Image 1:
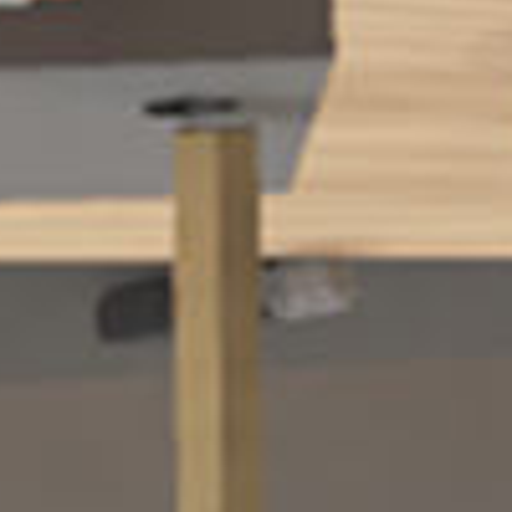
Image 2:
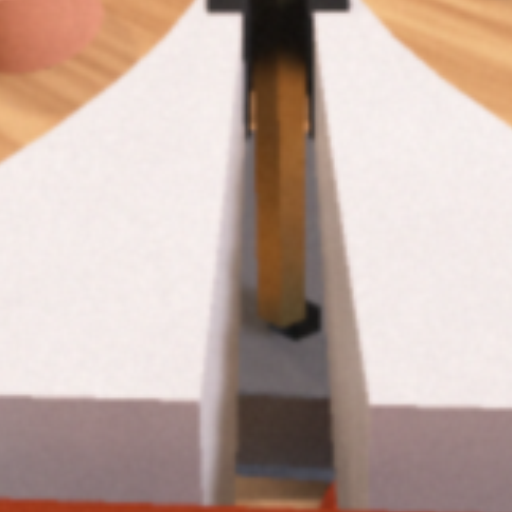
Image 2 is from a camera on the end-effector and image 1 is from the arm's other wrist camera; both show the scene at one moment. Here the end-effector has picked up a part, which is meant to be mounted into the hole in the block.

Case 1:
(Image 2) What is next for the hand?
Swing the part's rear end 7.9° nearer to the camera, pivoting on its tip. Shift the part 2 mm to the right. Then push it straight in.
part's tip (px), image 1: [215, 127]
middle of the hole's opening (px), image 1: [190, 107]
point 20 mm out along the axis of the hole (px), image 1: [194, 368]
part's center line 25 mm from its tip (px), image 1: [220, 453]
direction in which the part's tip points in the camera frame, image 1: [-0.03, -0.99, -0.14]
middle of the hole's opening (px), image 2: [295, 317]
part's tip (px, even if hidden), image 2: [281, 310]
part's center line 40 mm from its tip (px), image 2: [278, 70]
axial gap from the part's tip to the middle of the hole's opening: 2 mm
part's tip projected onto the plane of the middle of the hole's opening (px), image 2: [281, 318]
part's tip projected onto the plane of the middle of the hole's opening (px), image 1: [215, 106]
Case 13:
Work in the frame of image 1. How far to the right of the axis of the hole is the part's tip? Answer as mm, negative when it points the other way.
2
